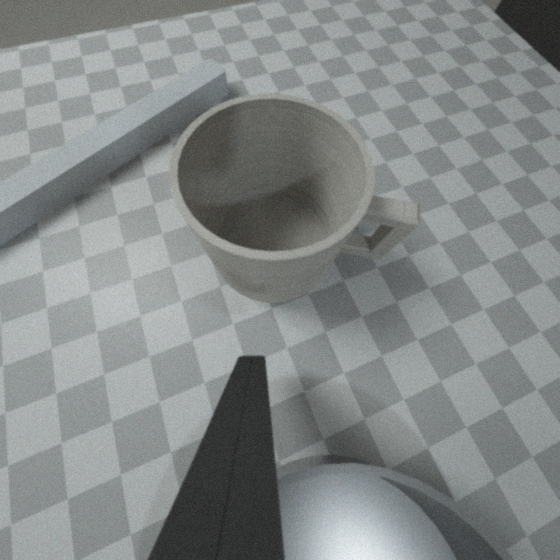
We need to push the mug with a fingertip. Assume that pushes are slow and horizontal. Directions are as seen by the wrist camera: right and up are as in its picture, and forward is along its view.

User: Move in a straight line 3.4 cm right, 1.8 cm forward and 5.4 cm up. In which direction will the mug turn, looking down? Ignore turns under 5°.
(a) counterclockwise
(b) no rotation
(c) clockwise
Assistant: a

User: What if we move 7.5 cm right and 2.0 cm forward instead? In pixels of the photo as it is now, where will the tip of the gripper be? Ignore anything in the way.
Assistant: (384, 347)

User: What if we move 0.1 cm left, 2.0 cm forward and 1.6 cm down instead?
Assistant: (254, 375)
